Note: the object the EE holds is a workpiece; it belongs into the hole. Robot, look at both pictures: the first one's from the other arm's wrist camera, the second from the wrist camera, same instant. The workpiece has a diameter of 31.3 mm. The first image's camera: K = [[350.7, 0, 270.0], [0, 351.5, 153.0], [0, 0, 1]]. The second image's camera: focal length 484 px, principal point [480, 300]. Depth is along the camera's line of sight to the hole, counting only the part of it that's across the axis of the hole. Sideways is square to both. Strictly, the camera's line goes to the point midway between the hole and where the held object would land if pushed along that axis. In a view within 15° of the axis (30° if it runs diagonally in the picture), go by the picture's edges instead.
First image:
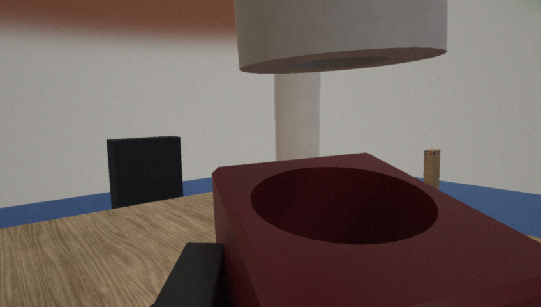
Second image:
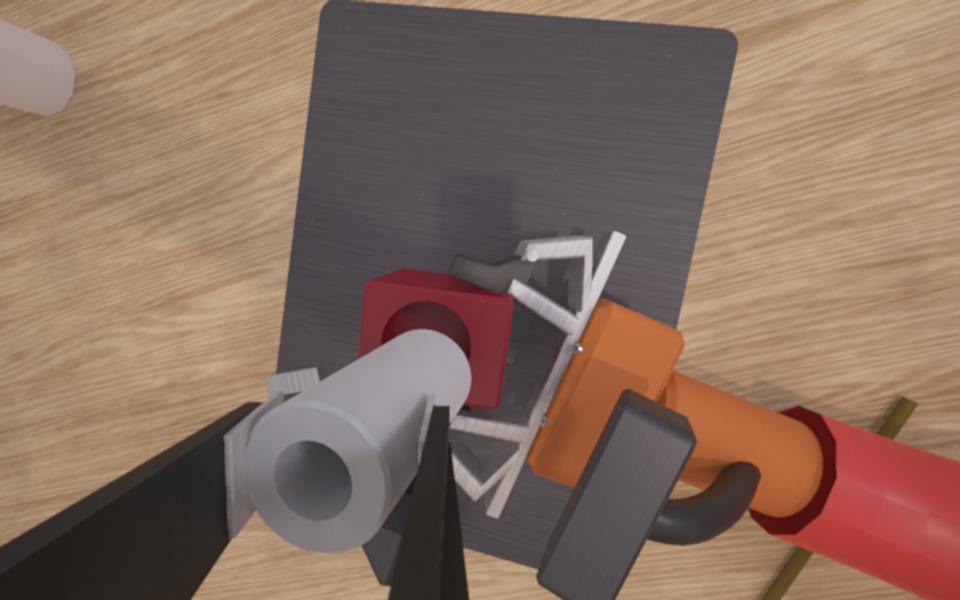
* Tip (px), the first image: [337, 63]
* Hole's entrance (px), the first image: [339, 196]
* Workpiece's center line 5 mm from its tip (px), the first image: [336, 30]
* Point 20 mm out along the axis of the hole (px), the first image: [345, 91]
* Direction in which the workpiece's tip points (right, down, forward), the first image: [0.07, 0.99, 0.15]
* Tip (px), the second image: [424, 376]
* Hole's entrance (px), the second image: [425, 345]
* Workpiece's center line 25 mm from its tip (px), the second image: [397, 401]
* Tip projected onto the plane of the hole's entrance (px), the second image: [434, 356]
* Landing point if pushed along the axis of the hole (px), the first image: [330, 206]

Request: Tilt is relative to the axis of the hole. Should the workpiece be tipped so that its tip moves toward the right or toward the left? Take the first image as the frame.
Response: Its tip should move toward the left.

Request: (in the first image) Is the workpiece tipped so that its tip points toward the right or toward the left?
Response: Its tip points toward the right.

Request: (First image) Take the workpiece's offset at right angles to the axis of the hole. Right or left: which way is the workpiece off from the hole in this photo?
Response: It's off to the left.

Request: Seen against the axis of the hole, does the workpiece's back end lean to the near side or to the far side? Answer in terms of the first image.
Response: Far side

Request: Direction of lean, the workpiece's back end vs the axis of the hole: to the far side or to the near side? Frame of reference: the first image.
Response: Far side

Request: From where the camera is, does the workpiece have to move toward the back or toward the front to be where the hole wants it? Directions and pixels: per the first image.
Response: back

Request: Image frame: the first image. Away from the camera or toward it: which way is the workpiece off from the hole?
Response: toward
